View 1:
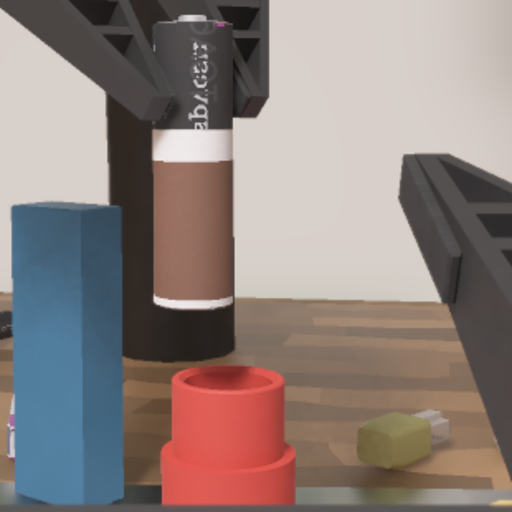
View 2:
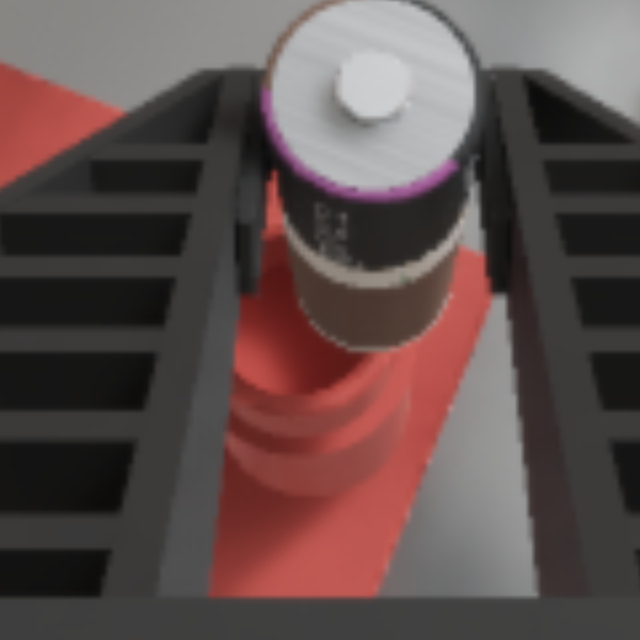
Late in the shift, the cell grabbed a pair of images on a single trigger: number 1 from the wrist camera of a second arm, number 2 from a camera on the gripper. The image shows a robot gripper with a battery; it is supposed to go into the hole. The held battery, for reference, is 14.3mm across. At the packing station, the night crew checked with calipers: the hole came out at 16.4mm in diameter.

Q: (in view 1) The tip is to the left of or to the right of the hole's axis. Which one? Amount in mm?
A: 6 mm left
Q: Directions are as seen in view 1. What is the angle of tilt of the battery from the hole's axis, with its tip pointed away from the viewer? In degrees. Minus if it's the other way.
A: 0.0
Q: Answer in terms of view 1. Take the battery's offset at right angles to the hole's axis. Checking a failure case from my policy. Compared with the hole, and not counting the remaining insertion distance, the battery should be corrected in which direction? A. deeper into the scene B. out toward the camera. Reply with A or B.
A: A
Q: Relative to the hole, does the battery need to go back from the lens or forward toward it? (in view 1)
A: Back from the lens, 4 mm.
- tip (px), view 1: (193, 303)
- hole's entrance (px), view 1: (228, 377)
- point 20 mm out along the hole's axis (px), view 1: (227, 269)
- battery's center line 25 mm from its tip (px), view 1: (193, 164)
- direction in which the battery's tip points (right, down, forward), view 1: [0.01, 1.00, 0.07]
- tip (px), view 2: (373, 275)
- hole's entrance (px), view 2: (295, 311)
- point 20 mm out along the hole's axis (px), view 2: (285, 262)
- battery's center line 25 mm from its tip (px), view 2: (373, 199)
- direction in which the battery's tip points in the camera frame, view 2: [0.00, 0.33, 0.95]
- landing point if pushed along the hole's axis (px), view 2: (373, 309)
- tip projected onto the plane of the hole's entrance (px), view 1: (193, 383)
